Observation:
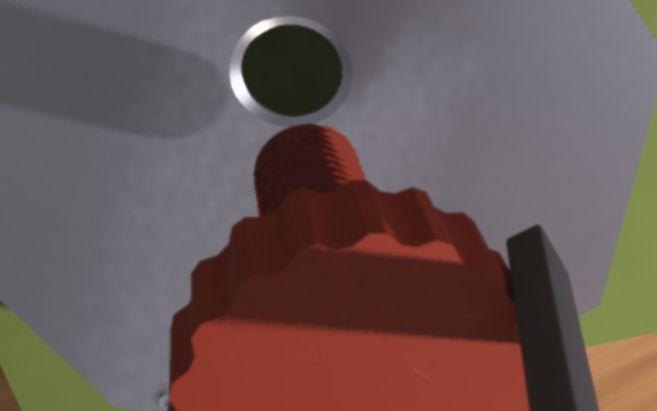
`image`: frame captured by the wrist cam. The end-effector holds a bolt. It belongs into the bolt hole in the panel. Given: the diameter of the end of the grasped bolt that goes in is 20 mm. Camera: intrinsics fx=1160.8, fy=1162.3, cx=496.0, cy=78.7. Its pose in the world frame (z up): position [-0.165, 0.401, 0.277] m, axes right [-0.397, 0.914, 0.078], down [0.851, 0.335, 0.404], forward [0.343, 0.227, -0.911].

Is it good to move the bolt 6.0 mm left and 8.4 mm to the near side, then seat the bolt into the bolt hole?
Not yet. Tilt the bolt's rear end 9° left and 7° to the far side, pivoting on its tip. Then make that move, and slide it straight in.
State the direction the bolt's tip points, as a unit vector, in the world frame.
[0.15, -0.12, -0.98]
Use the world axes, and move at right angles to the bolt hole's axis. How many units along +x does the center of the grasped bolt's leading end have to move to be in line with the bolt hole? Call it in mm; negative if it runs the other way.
-7.1
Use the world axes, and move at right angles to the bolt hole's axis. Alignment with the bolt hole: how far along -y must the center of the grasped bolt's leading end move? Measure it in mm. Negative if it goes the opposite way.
7.4
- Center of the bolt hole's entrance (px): (291, 73)
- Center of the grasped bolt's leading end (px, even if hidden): (306, 171)
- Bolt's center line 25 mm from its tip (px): (320, 228)
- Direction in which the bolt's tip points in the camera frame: [-0.25, -0.31, 0.92]
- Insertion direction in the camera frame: [-0.08, -0.40, 0.91]
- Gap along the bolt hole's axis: 24.0 mm
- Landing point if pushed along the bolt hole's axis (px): (314, 115)
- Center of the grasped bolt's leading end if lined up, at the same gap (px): (280, 125)
